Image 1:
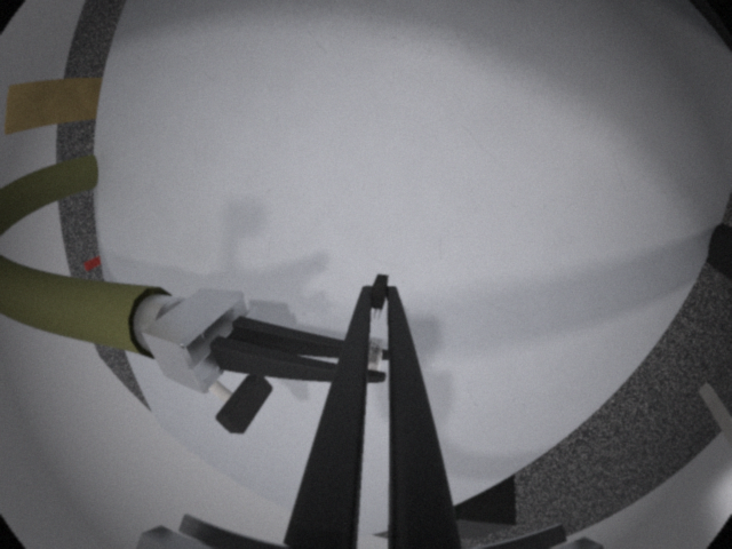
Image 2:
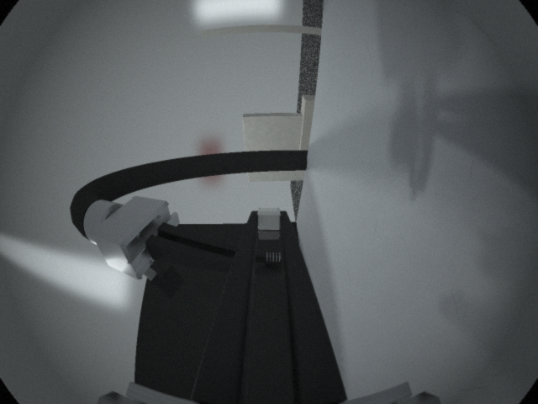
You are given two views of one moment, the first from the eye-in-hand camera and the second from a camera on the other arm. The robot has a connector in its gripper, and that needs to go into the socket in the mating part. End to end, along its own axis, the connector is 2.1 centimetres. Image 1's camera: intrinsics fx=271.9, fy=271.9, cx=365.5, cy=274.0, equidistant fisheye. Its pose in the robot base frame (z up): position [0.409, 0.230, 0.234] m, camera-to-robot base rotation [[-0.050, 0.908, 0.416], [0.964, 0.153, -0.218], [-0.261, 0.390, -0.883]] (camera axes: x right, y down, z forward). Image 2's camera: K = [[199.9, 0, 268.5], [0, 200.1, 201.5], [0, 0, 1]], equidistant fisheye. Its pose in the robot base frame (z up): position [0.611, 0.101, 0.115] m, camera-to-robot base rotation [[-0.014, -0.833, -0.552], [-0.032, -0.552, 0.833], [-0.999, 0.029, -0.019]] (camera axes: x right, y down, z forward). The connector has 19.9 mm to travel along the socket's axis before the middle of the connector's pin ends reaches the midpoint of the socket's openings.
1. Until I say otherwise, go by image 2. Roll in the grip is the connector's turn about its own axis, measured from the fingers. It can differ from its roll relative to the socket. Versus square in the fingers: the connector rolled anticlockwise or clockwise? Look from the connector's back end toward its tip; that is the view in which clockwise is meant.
clockwise

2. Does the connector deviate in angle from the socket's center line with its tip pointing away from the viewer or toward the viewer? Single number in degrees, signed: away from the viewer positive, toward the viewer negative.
0
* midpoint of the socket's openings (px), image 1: (375, 345)
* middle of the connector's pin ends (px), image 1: (378, 313)
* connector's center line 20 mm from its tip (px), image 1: (380, 281)
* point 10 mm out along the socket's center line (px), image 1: (376, 331)
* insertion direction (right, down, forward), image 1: [-0.05, 0.90, 0.43]
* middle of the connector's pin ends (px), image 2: (273, 254)
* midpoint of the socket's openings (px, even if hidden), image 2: (269, 236)
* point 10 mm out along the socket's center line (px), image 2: (269, 245)
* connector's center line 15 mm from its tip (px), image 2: (273, 266)
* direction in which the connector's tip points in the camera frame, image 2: [0.00, -0.83, -0.55]
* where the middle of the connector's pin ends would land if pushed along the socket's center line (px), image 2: (273, 236)
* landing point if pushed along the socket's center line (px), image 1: (375, 341)
